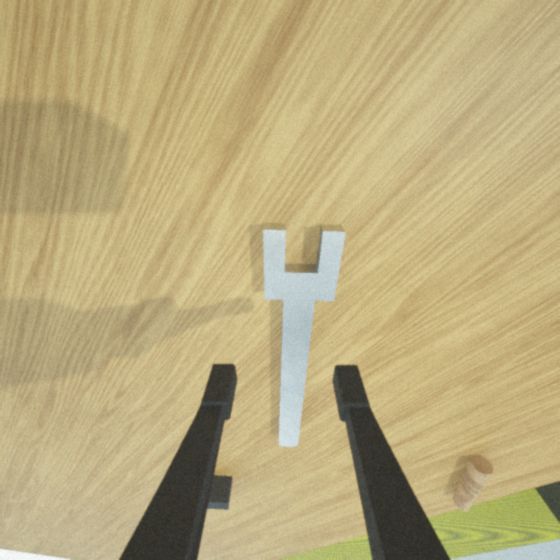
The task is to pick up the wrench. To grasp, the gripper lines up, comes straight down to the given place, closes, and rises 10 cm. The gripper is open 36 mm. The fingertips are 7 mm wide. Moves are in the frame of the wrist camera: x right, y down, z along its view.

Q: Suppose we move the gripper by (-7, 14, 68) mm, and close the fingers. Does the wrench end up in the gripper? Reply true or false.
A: false

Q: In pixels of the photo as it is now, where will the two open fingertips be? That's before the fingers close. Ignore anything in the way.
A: (245, 352) and (299, 353)

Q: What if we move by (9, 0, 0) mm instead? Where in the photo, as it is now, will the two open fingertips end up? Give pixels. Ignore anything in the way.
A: (261, 371) and (358, 372)

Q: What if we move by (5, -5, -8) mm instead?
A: (248, 367) and (354, 367)

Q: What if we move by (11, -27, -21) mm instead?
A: (262, 306) and (389, 306)

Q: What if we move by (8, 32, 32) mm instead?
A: (264, 410) and (334, 411)

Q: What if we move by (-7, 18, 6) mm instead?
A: (220, 411) and (311, 413)

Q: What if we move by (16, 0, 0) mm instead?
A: (279, 371) and (375, 372)

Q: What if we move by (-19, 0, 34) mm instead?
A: (211, 346) and (280, 347)

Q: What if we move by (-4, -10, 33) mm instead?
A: (241, 328) and (311, 328)
